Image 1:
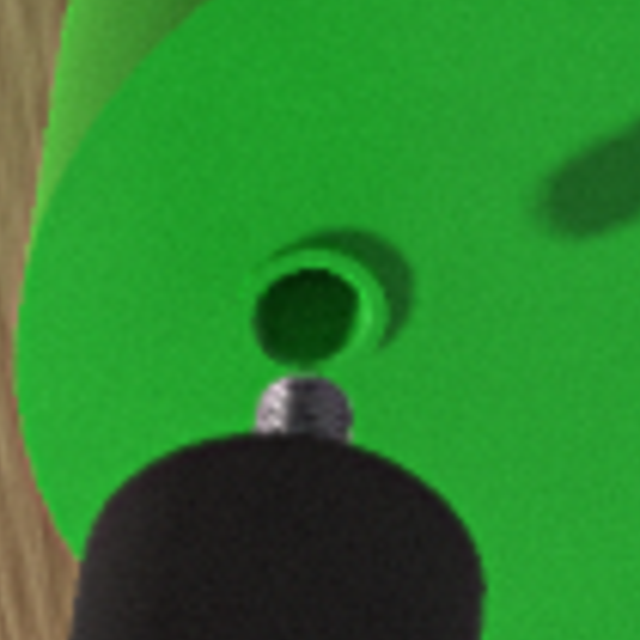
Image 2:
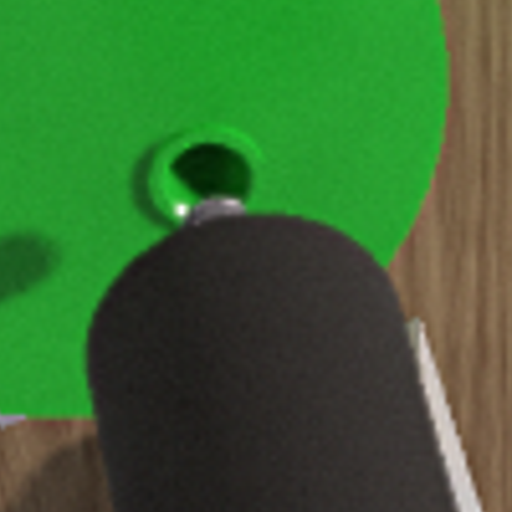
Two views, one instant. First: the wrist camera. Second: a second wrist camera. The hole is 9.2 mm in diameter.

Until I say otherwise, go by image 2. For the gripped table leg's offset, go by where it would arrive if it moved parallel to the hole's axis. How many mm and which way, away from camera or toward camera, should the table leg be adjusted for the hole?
1.7 mm away from the camera.
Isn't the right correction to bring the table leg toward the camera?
No
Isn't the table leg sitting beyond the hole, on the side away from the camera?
No
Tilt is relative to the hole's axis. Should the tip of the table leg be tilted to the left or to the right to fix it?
The tip should be tilted to the right.
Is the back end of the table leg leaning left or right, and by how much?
Right, 6.1°
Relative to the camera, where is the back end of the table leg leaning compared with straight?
Toward the camera
